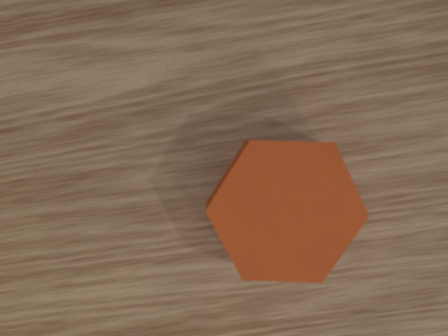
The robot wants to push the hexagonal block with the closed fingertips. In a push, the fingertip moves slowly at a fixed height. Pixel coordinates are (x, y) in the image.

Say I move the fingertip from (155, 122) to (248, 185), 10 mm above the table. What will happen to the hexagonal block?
It slides along with almost no turn.
